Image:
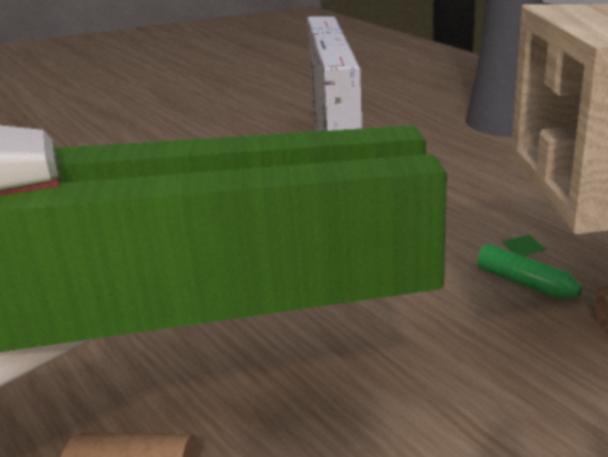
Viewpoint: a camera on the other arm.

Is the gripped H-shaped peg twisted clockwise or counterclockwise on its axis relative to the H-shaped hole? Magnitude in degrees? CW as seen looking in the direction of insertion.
Counterclockwise, 1°
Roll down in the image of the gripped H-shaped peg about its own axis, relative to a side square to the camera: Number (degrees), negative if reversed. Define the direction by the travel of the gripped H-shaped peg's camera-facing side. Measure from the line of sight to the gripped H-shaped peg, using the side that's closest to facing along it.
27
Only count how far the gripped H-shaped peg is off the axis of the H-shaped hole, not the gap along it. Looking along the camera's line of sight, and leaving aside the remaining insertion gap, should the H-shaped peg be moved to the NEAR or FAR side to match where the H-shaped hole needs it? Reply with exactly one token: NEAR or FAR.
NEAR
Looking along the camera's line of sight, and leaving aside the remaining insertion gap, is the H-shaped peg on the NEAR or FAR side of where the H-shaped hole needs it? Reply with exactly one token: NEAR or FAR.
FAR
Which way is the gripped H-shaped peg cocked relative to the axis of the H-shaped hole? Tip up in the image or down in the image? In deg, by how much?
0°
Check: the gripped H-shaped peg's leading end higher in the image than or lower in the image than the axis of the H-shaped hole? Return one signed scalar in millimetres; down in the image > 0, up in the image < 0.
19.1
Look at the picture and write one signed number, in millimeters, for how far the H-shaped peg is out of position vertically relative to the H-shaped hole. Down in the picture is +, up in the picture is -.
+19.1 mm
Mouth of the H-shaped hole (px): (546, 113)
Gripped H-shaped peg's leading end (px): (430, 203)
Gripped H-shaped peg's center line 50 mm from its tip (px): (204, 226)
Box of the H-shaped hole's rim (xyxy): [518, 35, 582, 193]
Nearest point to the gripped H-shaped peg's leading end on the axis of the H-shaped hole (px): (432, 120)
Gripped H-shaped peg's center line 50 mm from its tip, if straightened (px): (204, 226)
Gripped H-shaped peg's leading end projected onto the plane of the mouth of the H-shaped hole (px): (538, 192)
